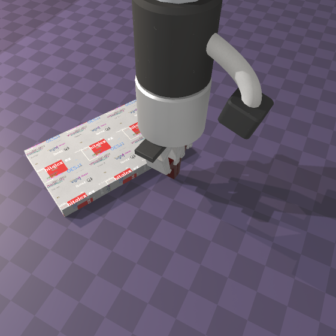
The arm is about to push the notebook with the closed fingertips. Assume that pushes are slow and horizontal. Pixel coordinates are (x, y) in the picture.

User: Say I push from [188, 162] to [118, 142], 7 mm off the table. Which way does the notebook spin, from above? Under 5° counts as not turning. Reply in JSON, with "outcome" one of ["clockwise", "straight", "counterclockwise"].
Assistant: {"outcome": "counterclockwise"}

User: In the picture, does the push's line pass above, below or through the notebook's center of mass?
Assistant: Above it

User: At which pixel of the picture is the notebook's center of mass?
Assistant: [104, 150]
